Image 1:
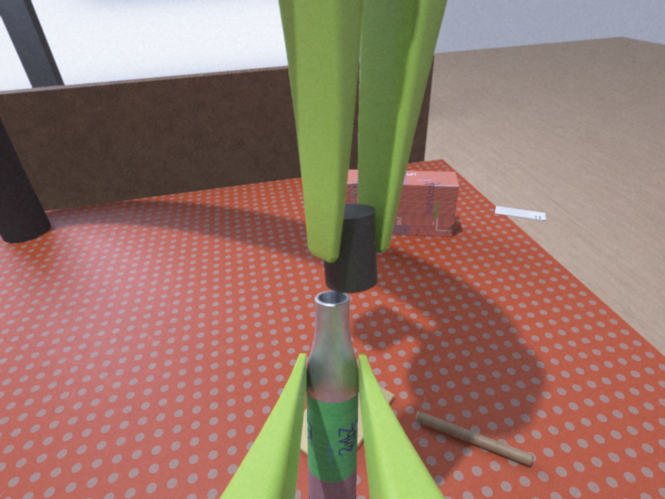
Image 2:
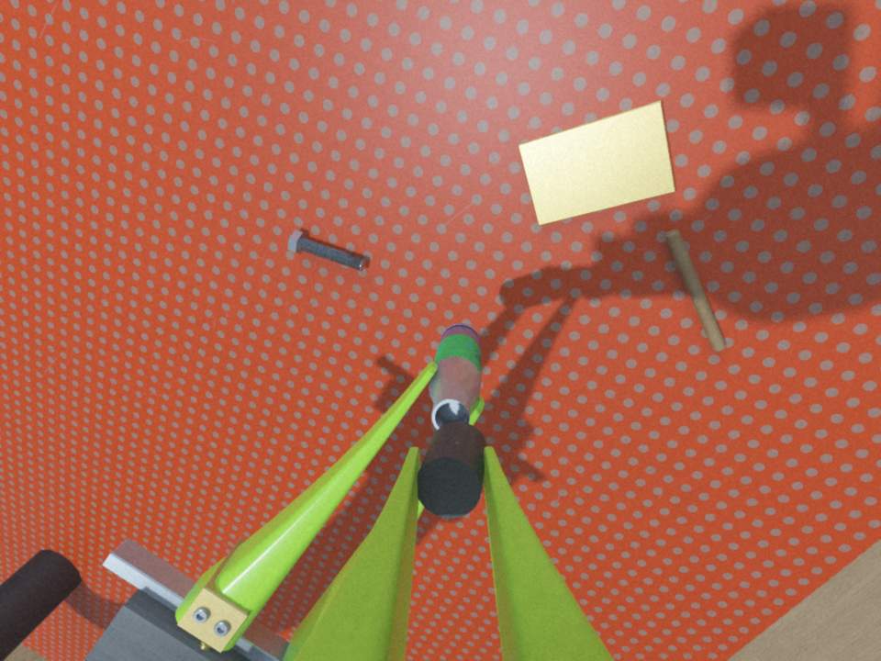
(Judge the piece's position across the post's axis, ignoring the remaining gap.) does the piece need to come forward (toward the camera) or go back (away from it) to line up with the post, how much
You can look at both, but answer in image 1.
back, 3.3 mm
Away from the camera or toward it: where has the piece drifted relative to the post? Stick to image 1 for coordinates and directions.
Toward it
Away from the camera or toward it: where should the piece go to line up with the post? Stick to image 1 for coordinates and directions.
Away from it
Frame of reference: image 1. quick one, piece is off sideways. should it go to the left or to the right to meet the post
to the left
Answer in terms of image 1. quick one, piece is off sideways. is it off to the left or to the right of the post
to the right
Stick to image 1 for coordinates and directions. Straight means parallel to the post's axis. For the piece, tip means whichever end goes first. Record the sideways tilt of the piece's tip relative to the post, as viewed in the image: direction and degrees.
Right, 4.0°
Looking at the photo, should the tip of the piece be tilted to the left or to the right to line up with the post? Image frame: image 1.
To the left.
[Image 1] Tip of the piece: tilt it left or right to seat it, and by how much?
Left by 4.0°
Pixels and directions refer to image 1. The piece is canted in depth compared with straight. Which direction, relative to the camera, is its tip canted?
Away from the camera
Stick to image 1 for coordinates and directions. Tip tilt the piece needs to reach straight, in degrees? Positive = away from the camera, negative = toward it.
-2.9°
